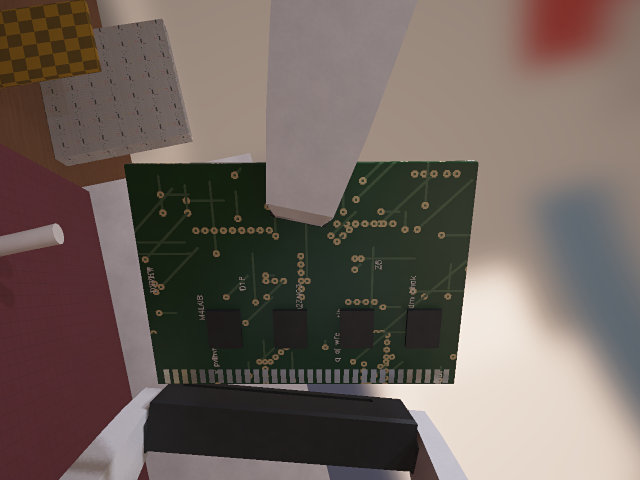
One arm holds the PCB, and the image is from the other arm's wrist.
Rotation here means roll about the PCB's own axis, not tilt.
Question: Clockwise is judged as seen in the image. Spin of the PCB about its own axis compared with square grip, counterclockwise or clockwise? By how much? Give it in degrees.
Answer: 3.5° clockwise
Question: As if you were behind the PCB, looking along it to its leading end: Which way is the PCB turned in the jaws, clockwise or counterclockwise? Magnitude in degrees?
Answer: 3.5° clockwise
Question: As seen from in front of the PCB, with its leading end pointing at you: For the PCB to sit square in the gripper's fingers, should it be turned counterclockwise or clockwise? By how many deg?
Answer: 3.5° clockwise
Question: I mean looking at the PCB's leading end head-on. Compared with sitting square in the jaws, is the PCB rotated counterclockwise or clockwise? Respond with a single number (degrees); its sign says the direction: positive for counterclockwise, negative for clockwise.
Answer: +3.5
